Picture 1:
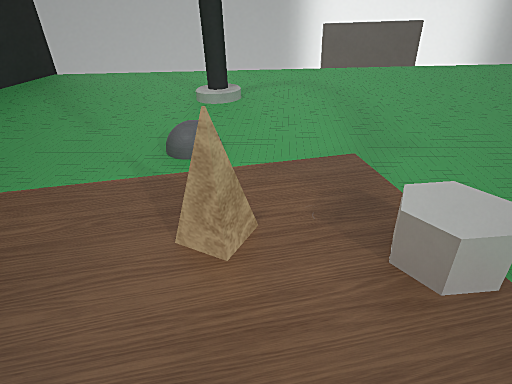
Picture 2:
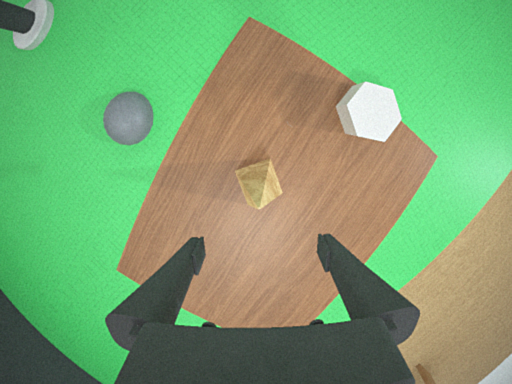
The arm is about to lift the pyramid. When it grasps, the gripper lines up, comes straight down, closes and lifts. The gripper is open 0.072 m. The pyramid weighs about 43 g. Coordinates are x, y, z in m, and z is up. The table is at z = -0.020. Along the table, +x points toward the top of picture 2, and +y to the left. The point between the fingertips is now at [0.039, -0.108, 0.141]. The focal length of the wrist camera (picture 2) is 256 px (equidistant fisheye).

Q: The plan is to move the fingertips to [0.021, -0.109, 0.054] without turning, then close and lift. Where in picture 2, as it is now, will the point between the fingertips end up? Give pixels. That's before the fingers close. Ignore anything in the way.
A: [260, 220]

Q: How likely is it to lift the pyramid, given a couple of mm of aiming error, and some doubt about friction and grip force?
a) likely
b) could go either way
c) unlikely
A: c
